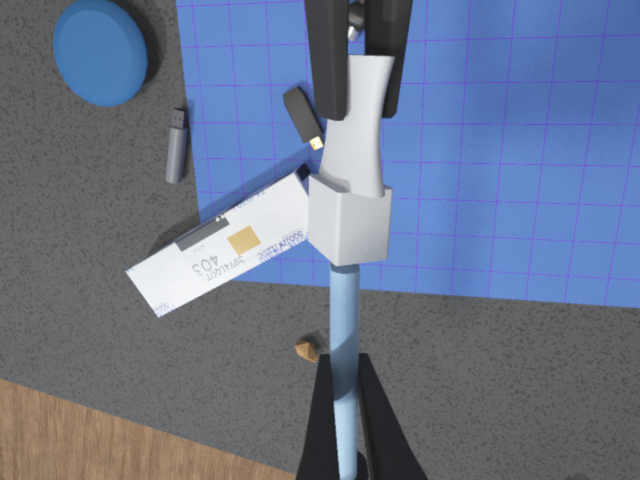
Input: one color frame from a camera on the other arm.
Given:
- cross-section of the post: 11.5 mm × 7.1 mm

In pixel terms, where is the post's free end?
(344,264)
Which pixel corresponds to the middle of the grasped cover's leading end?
(346,249)
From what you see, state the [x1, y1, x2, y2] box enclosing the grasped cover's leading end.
[306, 235, 389, 267]
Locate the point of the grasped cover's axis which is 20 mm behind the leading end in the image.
(350,170)
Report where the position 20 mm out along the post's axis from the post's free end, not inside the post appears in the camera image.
(345,184)
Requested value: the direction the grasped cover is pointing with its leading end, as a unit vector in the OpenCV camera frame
[-0.03, 0.94, 0.34]
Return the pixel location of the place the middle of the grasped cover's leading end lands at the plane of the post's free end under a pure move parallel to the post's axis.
(346,259)
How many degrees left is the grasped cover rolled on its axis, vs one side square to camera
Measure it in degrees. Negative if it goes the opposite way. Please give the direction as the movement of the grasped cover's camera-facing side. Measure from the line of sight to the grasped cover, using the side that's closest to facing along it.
-26
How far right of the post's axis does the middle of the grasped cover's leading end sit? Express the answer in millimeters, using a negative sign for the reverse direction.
+0.4
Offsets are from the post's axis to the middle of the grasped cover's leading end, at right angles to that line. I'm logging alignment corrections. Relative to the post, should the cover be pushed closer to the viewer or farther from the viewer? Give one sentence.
It should be pushed closer to the viewer.
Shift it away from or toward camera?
Toward
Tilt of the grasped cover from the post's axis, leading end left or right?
Left
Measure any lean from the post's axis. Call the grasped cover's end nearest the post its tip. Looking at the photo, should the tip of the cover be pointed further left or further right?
It should be pointed further right.
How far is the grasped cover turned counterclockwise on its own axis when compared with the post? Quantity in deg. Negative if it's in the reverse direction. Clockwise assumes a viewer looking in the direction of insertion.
+21
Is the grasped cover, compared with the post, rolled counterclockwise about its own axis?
Yes
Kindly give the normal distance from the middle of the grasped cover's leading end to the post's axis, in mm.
3.5
